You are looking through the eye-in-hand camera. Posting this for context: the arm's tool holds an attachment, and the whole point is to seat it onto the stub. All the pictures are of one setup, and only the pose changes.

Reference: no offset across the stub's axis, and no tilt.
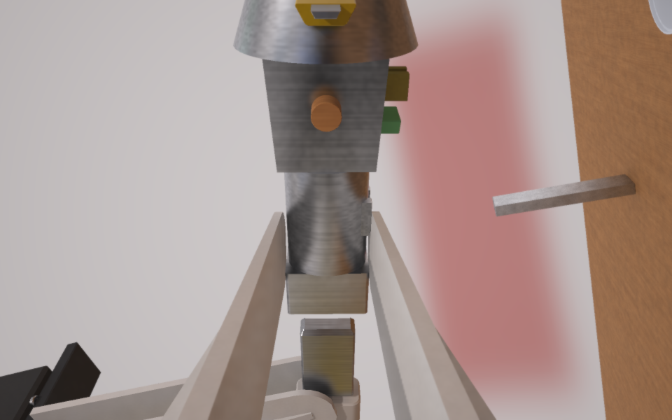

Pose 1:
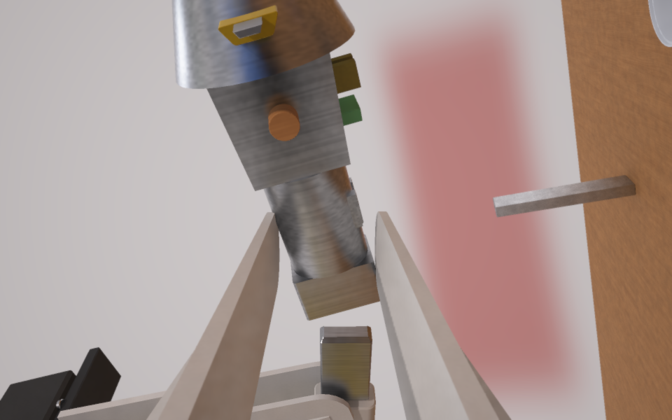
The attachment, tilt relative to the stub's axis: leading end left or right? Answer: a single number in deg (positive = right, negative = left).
+13.7
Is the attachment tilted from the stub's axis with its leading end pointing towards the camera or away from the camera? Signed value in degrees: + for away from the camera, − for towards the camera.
+2.9
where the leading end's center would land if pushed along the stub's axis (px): (341, 340)

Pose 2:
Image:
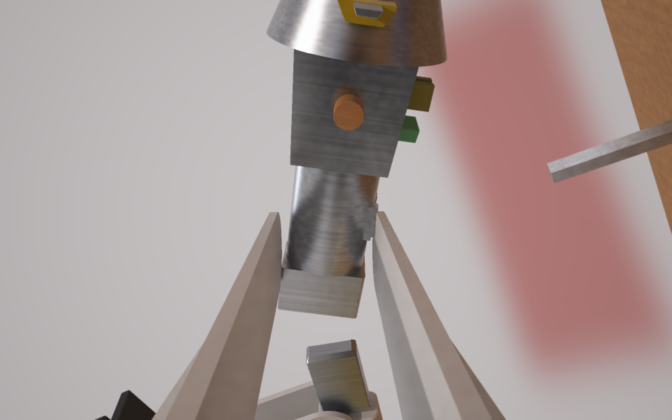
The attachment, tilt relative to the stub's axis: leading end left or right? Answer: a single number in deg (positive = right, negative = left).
-19.1
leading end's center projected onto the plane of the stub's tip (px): (335, 356)

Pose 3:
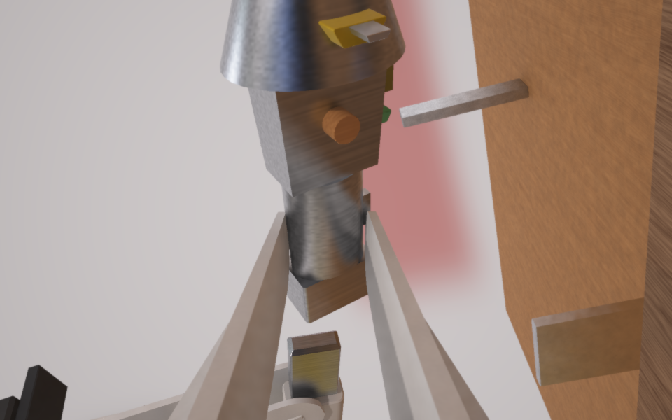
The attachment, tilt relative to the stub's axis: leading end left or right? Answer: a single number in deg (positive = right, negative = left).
+4.3
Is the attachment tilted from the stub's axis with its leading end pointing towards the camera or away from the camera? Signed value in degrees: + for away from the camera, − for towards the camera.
-2.2
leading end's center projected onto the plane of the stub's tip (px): (328, 335)

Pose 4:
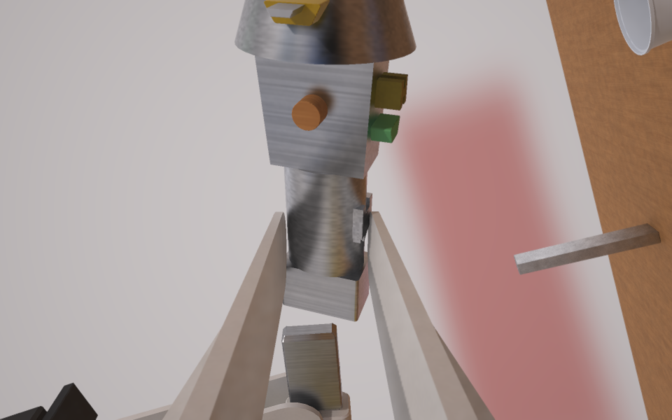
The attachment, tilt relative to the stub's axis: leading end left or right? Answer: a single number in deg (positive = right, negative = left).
-3.4
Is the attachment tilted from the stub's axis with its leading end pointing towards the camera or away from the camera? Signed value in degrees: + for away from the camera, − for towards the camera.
+8.2
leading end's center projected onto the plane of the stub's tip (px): (329, 328)

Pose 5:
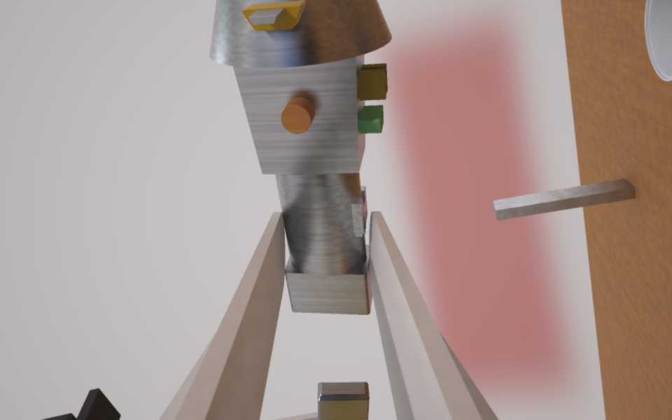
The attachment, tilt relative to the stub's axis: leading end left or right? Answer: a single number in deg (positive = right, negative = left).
+5.9
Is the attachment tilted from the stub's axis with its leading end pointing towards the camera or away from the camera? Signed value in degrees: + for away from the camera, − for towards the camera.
+0.5
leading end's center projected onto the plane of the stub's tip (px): (333, 378)

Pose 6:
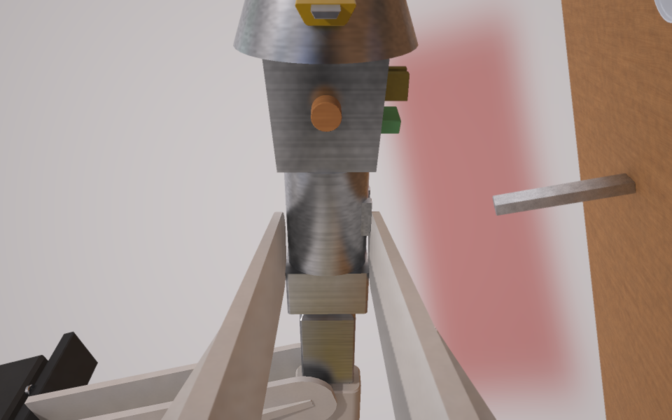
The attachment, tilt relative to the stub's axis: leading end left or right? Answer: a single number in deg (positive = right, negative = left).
0.0
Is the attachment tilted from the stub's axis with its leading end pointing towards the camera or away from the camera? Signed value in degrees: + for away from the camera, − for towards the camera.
0.0
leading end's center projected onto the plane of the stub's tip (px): (327, 308)

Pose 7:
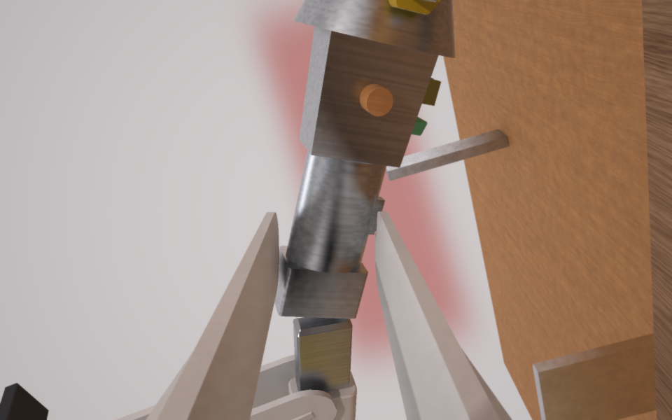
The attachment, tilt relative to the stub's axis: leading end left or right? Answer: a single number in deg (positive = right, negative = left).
-12.1
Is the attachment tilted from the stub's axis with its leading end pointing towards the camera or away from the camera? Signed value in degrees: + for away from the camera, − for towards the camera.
-13.8
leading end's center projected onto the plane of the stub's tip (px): (313, 319)
